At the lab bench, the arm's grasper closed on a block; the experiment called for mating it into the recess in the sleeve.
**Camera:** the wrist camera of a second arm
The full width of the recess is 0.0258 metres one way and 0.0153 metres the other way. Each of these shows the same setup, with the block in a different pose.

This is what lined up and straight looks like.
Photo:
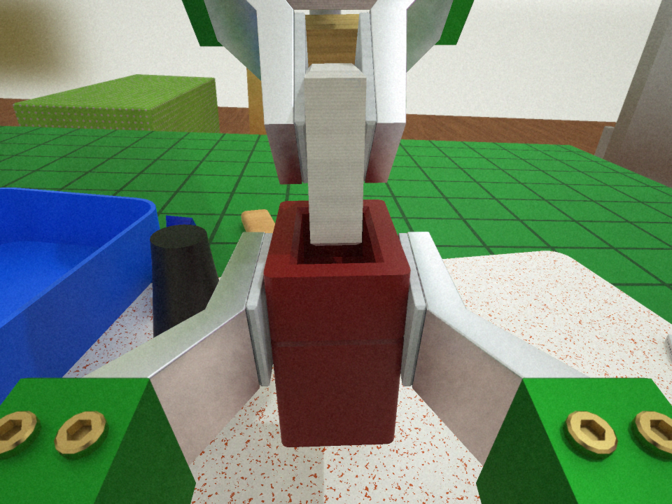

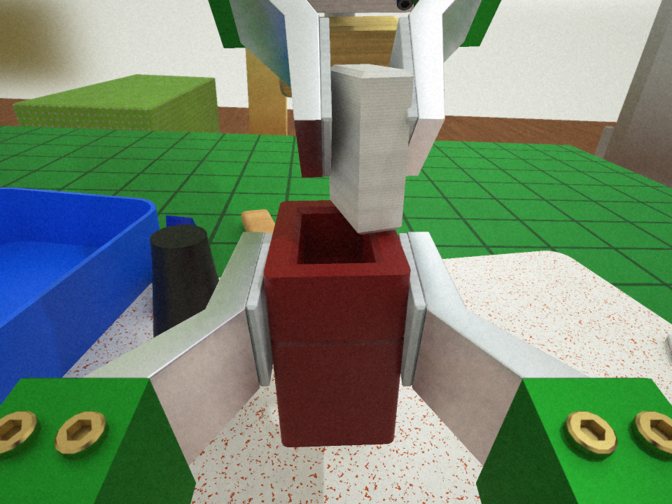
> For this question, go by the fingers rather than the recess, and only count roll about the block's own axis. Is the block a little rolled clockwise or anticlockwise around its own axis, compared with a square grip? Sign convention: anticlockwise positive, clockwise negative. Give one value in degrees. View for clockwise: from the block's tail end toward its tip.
15
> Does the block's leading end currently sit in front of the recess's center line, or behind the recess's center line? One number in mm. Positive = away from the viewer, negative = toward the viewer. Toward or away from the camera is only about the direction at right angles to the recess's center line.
6.8
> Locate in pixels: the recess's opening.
x=334, y=231
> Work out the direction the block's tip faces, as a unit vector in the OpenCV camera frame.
[0.00, 0.88, 0.48]

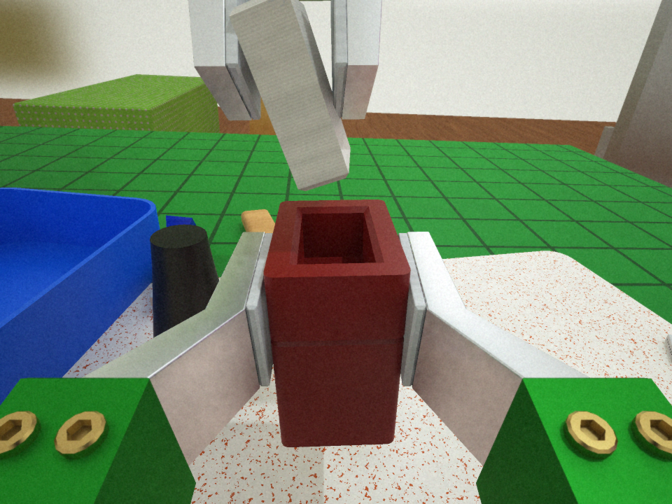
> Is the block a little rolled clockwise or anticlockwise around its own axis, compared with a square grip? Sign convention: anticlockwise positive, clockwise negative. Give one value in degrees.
-5
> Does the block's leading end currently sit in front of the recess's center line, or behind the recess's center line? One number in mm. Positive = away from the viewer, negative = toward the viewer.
2.0
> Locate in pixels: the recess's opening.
x=334, y=231
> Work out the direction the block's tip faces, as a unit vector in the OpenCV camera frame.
[0.33, 0.85, 0.42]

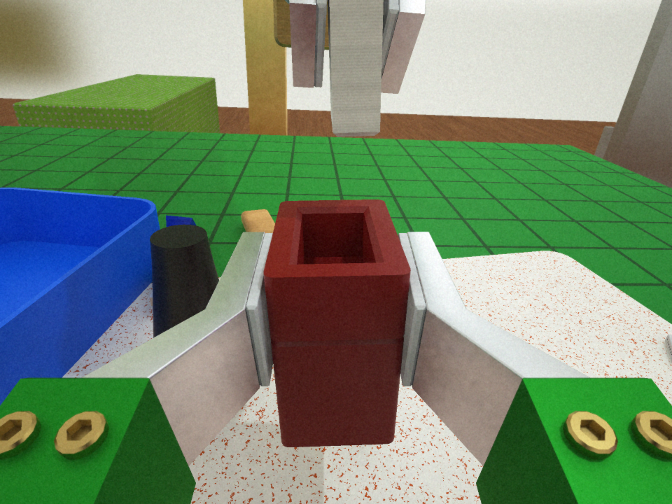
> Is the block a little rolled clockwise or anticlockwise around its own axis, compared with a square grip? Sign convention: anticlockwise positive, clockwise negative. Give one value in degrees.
0
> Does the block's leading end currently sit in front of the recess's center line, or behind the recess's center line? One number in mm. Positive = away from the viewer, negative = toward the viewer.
17.6
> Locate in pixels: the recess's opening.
x=334, y=231
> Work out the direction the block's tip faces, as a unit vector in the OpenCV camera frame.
[0.03, 0.88, 0.48]
